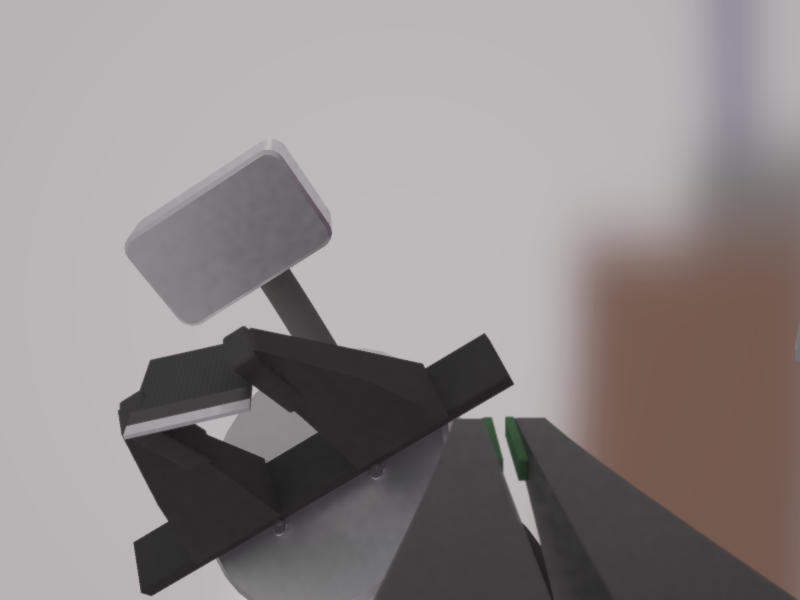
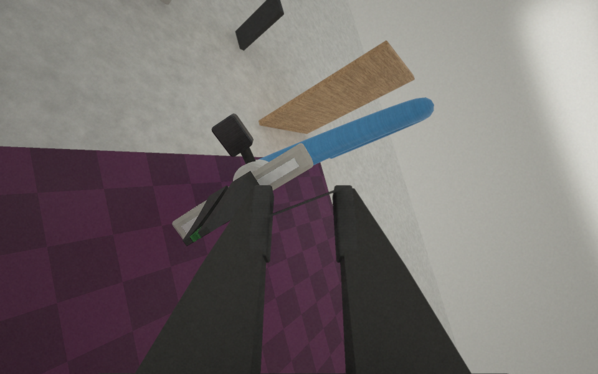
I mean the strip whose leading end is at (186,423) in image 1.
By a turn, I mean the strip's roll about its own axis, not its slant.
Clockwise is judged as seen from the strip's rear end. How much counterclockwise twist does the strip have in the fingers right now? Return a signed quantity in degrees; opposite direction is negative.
21
